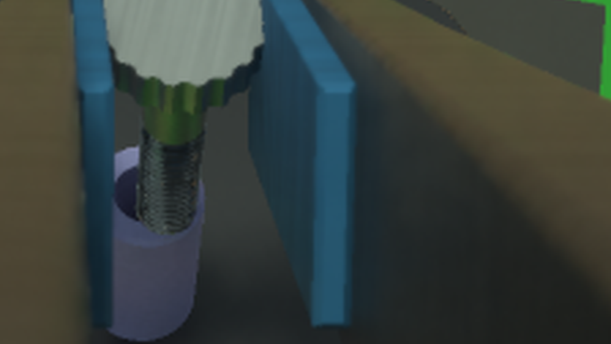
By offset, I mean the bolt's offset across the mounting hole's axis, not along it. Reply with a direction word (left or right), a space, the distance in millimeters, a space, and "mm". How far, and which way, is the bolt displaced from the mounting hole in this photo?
right 1.7 mm

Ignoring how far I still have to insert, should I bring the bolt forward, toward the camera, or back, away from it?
I should bring it back.

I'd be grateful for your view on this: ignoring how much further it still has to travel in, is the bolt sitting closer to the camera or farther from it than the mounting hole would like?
closer

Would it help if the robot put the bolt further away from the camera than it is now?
Yes
